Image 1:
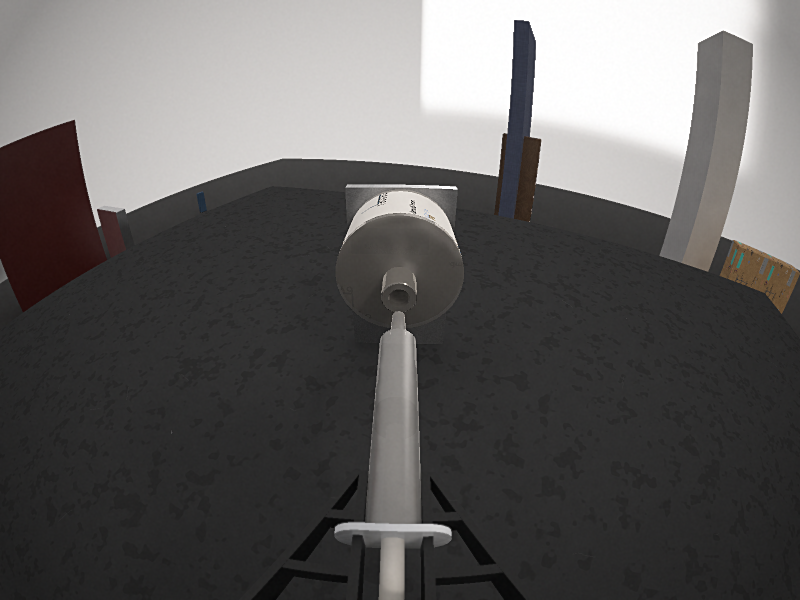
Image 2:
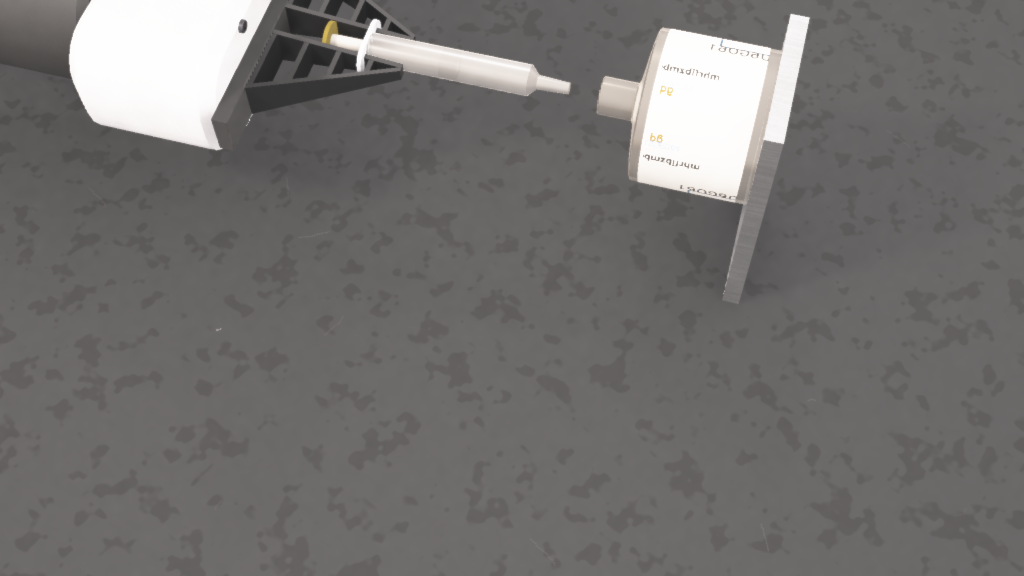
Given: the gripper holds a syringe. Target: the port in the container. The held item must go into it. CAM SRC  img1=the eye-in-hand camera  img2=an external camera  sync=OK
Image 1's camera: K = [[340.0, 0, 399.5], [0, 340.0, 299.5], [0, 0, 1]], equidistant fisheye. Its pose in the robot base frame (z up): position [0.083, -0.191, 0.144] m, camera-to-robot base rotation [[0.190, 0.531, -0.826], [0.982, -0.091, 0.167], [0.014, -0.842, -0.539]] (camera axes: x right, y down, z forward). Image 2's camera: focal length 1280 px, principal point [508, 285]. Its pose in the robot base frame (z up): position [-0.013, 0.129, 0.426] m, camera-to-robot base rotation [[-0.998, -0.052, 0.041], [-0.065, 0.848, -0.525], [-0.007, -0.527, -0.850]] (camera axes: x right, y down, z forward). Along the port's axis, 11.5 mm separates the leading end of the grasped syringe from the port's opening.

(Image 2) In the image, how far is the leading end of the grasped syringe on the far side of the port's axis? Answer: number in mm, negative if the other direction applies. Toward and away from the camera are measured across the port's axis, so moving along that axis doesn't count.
0.0
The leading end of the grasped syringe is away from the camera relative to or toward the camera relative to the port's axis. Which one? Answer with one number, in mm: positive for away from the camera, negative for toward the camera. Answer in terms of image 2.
0.0
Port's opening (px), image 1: [399, 298]
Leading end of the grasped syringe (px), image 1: [398, 316]
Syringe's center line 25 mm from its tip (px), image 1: [397, 365]
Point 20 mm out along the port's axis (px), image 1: [398, 331]
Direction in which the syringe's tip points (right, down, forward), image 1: [0.01, -0.54, 0.84]
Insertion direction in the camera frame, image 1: [0.01, -0.54, 0.84]
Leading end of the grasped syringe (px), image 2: [569, 88]
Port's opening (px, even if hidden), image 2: [600, 95]
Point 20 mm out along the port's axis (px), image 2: [546, 83]
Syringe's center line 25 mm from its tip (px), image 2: [501, 74]
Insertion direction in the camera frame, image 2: [0.96, 0.22, -0.15]
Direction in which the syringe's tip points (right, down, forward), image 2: [0.96, 0.22, -0.15]
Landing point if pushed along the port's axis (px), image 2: [600, 95]
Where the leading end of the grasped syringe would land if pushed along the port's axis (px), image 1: [399, 298]
